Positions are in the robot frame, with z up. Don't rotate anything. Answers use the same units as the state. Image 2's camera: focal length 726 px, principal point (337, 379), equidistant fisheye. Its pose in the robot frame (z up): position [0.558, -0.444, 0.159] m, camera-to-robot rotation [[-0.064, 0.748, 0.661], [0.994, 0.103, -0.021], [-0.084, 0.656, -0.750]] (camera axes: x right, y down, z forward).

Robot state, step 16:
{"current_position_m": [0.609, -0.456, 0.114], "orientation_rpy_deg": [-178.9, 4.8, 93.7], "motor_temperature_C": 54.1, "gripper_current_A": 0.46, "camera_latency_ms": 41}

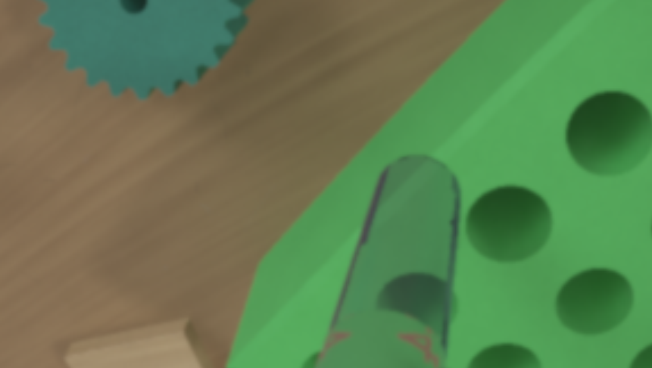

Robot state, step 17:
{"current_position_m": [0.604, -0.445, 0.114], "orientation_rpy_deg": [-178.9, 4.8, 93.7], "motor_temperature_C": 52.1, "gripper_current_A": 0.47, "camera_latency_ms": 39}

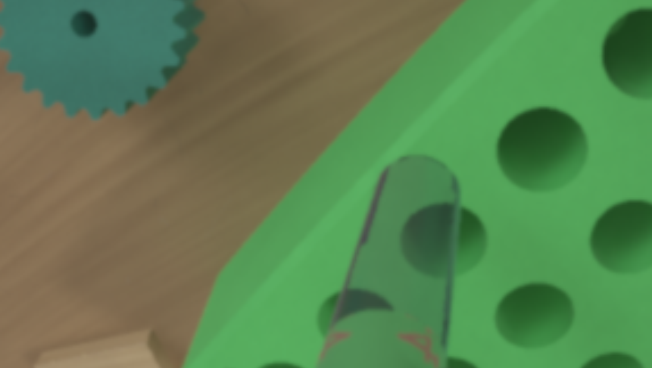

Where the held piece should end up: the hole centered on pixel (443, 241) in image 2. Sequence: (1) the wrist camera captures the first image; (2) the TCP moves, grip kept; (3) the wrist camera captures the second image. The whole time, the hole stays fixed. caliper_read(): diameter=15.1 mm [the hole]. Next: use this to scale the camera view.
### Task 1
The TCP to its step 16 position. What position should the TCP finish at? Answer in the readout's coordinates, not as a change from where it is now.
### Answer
[0.609, -0.456, 0.114]
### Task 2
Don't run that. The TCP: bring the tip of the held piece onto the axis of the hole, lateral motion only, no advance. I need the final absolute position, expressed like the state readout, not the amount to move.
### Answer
[0.617, -0.439, 0.114]
